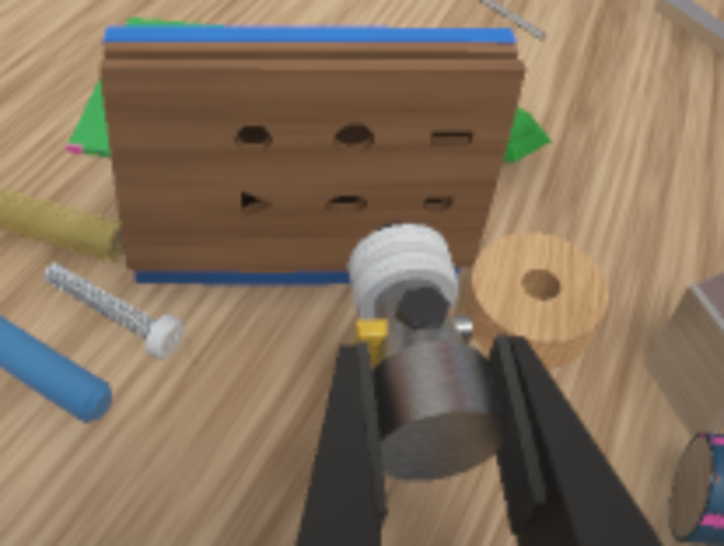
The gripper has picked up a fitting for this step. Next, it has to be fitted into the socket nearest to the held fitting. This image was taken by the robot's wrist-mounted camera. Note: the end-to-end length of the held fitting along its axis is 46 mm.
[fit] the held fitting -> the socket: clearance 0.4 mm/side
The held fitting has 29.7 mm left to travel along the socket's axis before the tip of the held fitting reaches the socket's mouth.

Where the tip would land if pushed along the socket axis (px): (375, 133)
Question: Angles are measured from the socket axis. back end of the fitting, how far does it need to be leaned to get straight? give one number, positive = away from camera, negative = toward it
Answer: +3°
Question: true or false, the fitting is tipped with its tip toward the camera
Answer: false
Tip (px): (393, 237)
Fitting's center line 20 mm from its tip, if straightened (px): (406, 322)
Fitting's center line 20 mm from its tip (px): (412, 318)
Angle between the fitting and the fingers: 3°
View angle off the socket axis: 42°
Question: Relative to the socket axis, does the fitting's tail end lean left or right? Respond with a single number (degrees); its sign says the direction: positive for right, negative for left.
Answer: 3
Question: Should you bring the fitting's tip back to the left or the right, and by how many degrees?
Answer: The right, 3°
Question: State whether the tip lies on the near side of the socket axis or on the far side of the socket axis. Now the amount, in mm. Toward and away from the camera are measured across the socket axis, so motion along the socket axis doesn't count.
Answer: 0.7 mm to the near side
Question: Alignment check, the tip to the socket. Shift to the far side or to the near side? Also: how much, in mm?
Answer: 0.7 mm to the far side
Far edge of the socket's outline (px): (356, 154)
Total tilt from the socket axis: 4°
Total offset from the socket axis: 4.8 mm
